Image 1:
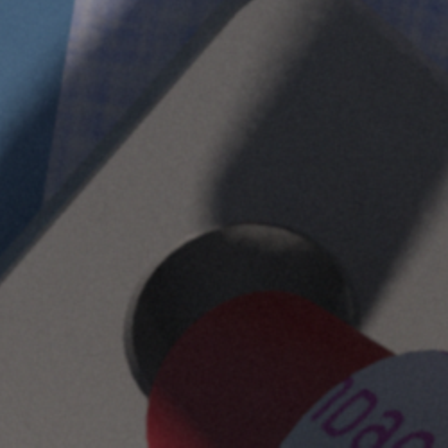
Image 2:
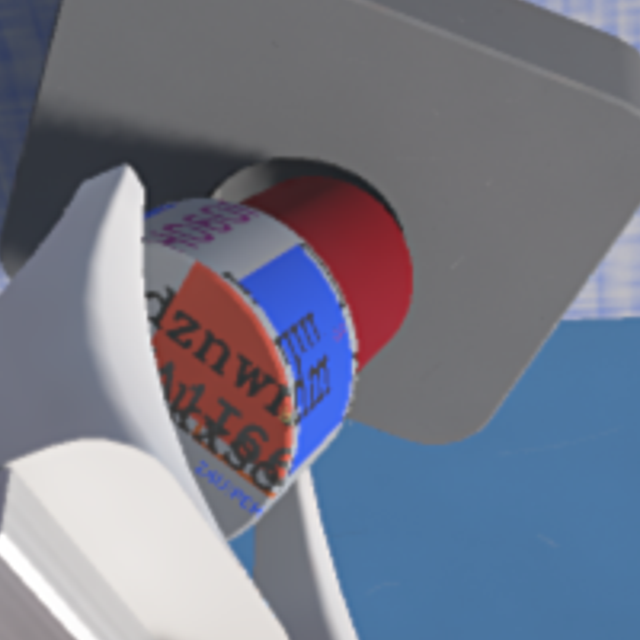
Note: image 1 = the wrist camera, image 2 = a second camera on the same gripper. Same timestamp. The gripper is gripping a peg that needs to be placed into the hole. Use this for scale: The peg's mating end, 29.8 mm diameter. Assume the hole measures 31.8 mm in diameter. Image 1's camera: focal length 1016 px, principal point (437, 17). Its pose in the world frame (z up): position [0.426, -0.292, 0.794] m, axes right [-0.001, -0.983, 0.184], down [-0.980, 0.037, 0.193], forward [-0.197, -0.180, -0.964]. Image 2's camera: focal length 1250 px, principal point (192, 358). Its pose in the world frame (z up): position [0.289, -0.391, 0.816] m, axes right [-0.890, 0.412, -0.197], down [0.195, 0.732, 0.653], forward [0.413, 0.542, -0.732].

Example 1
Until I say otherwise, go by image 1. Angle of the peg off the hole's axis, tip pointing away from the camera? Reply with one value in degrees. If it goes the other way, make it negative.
7

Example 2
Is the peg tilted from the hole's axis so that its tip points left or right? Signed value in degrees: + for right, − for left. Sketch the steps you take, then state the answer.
Tip at (246, 393)
10 mm back along its center line: (278, 421)
If it were straight, that would be at (246, 435)
The difference has a component of 32.2 px right
At about 7.84 px/mm, that's 32.2 / 7.84 = 4.1 mm
Its rear end leans asin(4.1 / 10) = 24° that way, so its tip points left
Answer: -24

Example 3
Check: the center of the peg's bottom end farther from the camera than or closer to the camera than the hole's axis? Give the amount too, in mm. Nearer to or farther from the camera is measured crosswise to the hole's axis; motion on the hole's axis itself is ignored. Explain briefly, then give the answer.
Image 1: tip at (246, 393), hole at (244, 331)
Image 2: tip at (322, 270), hole at (298, 247)
Let g be the gap along the axis, d the offset away from image 1's camera, and s the offset to the right in image 1
s ≈ 0.2 mm
In image 1 it looks 8.2 mm out along the axis: 0.47 g + 0.88 d = 8.2
In image 2 it looks 2.6 mm out along the axis: 0.6 g - 0.4 d - 0.69 s = 2.6
Solving: g = 7.9 mm, d = 5.1 mm
Answer: Farther, 5.1 mm
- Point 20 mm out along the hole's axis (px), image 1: (244, 408)
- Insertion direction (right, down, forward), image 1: [-0.18, -0.19, 0.96]
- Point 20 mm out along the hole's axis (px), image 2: (279, 327)
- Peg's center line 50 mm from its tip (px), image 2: (175, 374)
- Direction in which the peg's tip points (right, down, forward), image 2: [0.44, -0.31, 0.85]
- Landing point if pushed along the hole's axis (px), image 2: (328, 240)
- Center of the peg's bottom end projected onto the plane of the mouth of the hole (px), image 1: (246, 363)

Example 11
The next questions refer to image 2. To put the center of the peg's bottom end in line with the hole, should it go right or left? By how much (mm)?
Left, 4.4 mm

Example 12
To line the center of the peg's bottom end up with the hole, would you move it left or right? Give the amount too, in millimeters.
Left, 4.4 mm
